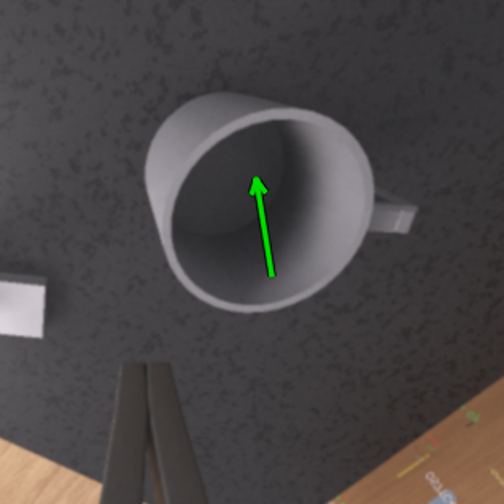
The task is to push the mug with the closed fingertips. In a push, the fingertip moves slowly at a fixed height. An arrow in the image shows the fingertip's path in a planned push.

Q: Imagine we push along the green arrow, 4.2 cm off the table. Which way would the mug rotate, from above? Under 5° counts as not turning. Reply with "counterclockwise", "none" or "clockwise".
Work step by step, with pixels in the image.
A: The push goes from (271, 275) to (256, 179).
In the image, it goes mostly up.
The center of mass is at (244, 188).
The push's line passes right of the center of mass.
Pushing up, right of the center of mass, turns it counterclockwise.
Answer: counterclockwise
